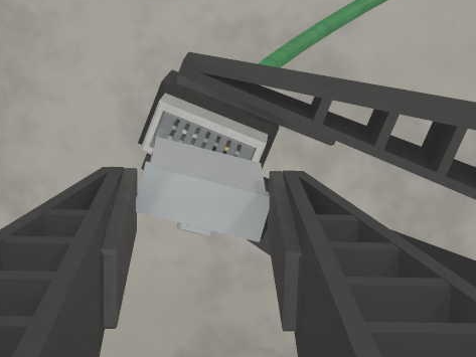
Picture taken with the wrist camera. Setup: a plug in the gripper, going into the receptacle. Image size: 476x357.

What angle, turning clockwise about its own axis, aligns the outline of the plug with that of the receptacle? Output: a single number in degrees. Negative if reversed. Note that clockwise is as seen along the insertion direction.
6
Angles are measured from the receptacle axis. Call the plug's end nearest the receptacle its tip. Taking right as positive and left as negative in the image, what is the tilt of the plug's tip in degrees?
-5°
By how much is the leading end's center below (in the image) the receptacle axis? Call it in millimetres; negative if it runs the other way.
0
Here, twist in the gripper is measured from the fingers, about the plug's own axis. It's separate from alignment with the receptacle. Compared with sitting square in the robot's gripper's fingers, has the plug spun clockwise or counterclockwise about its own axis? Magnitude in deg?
clockwise, 13°
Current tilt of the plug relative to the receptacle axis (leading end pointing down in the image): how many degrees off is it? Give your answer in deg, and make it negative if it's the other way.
-3
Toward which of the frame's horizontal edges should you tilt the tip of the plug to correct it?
Toward the bottom edge
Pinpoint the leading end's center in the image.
[203, 168]
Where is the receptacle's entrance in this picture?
[202, 147]
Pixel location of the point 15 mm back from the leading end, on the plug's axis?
[202, 198]
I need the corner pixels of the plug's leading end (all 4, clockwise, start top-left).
[156, 135], [260, 162], [249, 200], [146, 174]
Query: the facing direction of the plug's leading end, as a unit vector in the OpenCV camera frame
[-0.02, -0.23, 0.97]
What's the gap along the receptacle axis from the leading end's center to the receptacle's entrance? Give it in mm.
Unclear from nearly end-on: roughly 4 to 22 mm. A side view would settle it.
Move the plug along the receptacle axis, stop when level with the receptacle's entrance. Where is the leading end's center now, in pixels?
[212, 145]
